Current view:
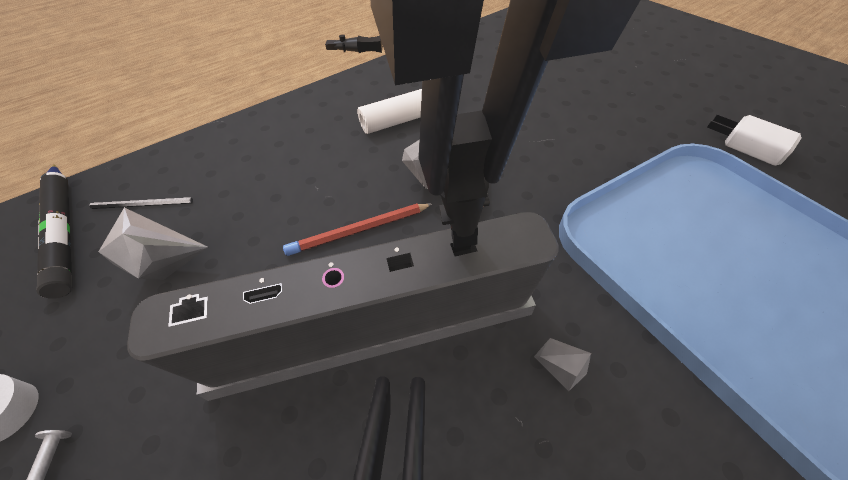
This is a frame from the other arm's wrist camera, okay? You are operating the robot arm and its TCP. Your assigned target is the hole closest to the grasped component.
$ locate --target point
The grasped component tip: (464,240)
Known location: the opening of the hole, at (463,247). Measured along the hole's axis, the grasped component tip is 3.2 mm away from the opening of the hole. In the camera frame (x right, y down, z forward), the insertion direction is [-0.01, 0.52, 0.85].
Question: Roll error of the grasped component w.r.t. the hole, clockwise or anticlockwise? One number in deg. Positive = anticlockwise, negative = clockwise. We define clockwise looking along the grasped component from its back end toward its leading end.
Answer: -8
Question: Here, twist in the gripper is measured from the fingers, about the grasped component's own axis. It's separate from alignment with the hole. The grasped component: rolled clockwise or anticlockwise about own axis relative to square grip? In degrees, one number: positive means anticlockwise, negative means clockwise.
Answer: -8
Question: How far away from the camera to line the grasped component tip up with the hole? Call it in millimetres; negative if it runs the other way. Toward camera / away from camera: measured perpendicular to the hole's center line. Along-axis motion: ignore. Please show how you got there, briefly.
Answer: Leading end at (464,240), hole at (463,247)
Gap along the axis ≈ 3.2 mm
Pushed straight in, it lands at (463,244)
Its miss has a component of 3.0 px further from the camera
Scale that way ≈ 1.93 px/mm
Offset = 3.0 / 1.93 = 1.6 mm
Answer: -1.6
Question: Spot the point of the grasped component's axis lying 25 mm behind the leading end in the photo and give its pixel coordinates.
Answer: (463,205)
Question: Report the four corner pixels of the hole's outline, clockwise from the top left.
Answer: (449,243), (472,238), (477,251), (454,256)
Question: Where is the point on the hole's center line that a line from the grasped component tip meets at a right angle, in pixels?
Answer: (464,243)
